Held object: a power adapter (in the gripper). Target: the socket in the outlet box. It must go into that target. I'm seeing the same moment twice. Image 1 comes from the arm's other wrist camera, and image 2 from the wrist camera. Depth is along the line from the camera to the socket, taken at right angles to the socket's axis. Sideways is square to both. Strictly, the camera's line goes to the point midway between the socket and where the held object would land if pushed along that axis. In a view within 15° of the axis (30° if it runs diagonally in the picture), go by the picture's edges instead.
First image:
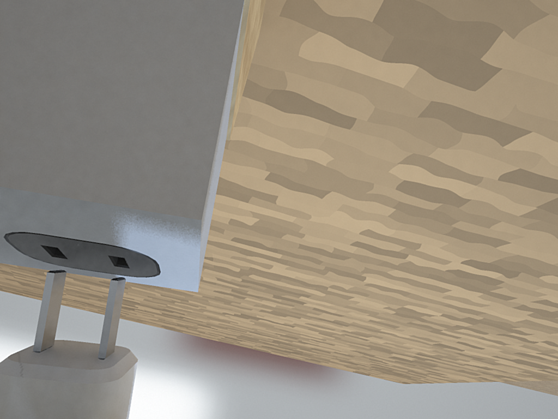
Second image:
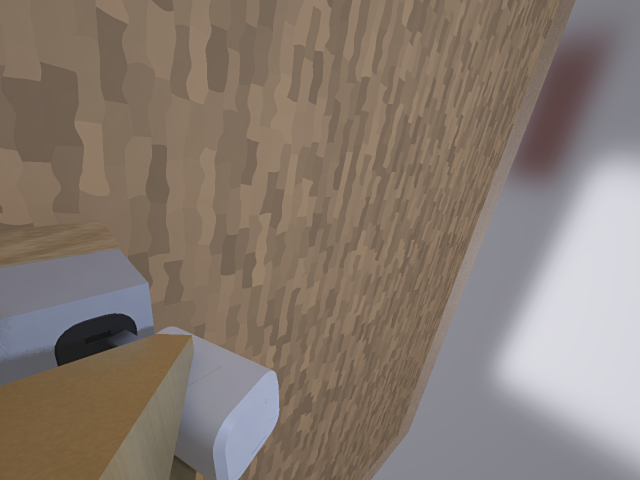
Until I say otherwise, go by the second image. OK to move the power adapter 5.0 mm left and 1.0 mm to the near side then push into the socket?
No. Tilt the power adapter's rear end 17 deg left, pivoting on its tip. Turn it 3 deg clockwise, as seen from its rear end. Then make that move, and slide it straight in.
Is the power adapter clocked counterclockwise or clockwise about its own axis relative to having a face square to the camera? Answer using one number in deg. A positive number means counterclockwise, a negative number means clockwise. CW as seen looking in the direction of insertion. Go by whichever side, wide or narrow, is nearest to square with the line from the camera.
-29
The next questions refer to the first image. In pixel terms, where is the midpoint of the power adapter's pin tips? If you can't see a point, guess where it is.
[88, 274]
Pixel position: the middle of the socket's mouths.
[87, 257]
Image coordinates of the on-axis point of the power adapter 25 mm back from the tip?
[67, 396]
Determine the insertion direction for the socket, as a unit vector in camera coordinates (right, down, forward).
[0.11, -0.91, 0.40]
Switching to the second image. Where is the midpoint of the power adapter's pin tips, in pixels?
[119, 350]
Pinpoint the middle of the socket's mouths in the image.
[101, 352]
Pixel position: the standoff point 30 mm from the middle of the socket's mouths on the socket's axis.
[123, 406]
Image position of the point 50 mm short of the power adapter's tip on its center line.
[220, 407]
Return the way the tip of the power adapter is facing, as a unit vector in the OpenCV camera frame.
[-0.89, -0.18, 0.42]
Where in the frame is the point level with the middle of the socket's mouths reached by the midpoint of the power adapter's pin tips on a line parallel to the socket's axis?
[118, 346]
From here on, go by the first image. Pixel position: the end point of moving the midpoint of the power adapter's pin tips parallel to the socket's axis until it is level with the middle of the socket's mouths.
[91, 264]
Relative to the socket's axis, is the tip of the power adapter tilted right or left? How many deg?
left, 6 deg
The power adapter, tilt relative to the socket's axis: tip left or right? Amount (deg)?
left, 6 deg
